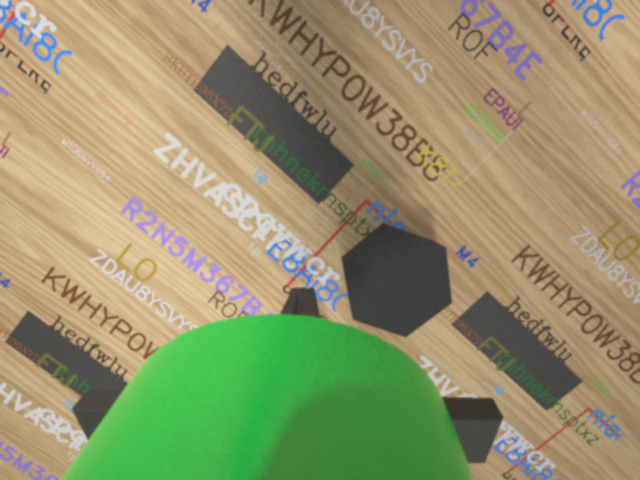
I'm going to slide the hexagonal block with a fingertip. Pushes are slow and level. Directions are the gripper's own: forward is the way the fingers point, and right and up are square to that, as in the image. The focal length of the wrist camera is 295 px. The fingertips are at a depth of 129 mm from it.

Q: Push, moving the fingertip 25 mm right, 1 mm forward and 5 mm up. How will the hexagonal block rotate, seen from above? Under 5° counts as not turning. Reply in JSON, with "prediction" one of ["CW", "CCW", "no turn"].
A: {"prediction": "no turn"}

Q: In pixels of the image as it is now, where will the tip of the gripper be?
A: (360, 283)

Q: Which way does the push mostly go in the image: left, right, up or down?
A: right

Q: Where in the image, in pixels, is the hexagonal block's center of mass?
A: (394, 279)

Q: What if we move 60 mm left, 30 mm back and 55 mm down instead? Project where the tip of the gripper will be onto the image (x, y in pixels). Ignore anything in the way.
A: (161, 438)

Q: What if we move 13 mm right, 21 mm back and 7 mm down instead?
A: (333, 340)
